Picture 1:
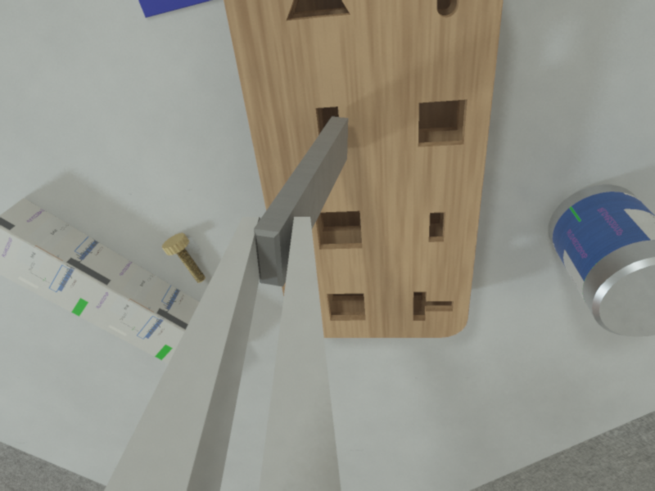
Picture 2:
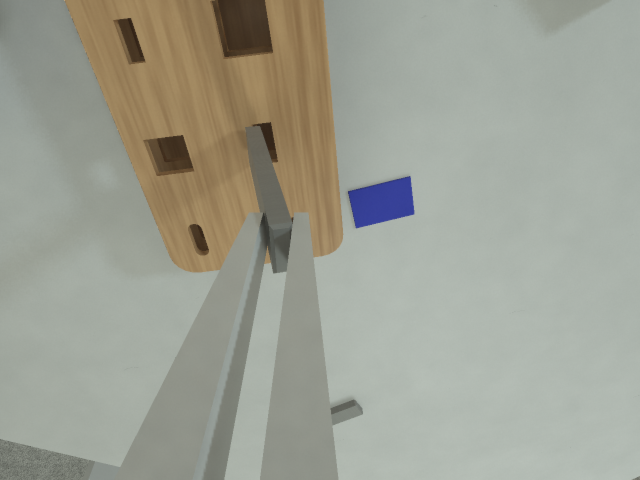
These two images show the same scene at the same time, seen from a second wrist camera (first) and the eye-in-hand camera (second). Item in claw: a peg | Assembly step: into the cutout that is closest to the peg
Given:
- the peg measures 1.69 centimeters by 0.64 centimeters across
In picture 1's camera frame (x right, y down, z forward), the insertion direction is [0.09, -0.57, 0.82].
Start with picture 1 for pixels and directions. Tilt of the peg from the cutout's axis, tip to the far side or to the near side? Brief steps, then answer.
If it were straight, the peg would be seen about 22° from end-on
It's seen about 25° from end-on
Its tail end leans 25 - 22 = 3° to the far side, so its tip points to the near side
So: Near side
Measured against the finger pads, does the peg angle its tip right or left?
Right
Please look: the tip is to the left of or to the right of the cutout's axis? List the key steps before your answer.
Tip at x=340, y=137, cutout at x=329, y=131
Gap along the axis ≈ 3.1 mm
Pushed straight in, it lands at x=340, y=134
Its miss has a component of 12.1 px right
Scale that way ≈ 2.5 px/mm
Offset = 12.1 / 2.5 = 4.8 mm
So: Right
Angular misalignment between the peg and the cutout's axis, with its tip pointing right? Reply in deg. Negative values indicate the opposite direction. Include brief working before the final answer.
Tip at x=340, y=137
50 mm back along its center line: x=305, y=197
If it were straight, that would be at x=329, y=198
The difference has a component of 24.1 px left
At about 3.29 px/mm, that's 24.1 / 3.29 = 7.3 mm
Its tail end leans asin(7.3 / 50) = 8° that way, so its tip points right
So: 8
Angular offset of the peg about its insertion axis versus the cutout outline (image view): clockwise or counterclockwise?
clockwise
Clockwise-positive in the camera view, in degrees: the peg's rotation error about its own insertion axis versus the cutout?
6°
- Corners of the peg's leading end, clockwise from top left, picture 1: x=335, y=118, x=346, y=119, x=345, y=155, x=334, y=154
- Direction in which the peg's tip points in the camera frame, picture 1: [0.24, -0.56, 0.79]
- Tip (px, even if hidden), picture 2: x=254, y=144
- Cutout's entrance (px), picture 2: x=265, y=143
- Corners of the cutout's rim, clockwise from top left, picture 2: x=251, y=124, x=271, y=122, x=278, y=162, x=259, y=164
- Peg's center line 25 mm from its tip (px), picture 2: x=260, y=166
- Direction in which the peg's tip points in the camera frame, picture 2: [-0.24, -0.55, 0.80]
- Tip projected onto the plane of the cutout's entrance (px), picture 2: x=254, y=141
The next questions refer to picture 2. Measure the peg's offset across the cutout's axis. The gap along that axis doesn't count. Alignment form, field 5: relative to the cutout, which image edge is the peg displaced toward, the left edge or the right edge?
Left edge
